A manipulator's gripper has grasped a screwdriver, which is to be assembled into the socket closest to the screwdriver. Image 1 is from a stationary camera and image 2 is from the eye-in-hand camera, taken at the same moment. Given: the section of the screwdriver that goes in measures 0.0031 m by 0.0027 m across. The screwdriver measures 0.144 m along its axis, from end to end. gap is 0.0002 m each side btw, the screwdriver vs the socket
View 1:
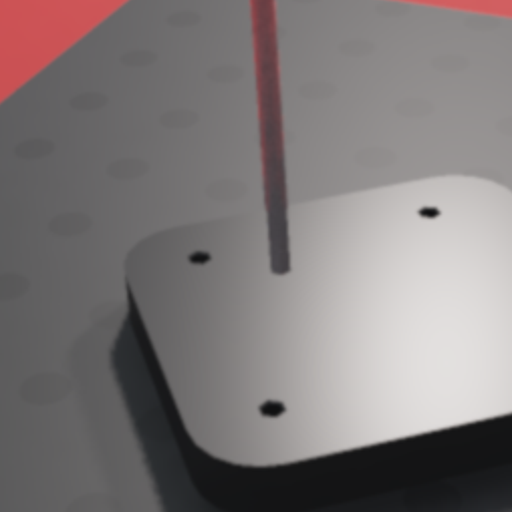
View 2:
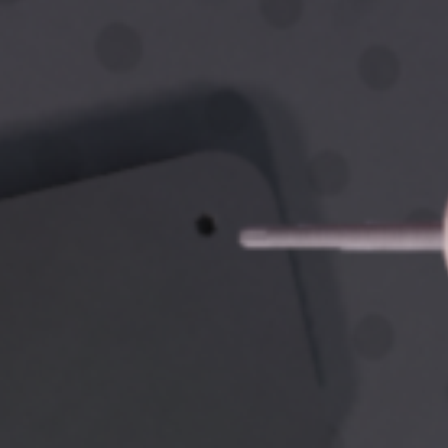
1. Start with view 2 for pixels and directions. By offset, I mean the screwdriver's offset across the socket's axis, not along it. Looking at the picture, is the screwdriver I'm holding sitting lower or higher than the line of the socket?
lower
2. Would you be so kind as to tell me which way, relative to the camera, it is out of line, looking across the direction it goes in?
Toward the camera
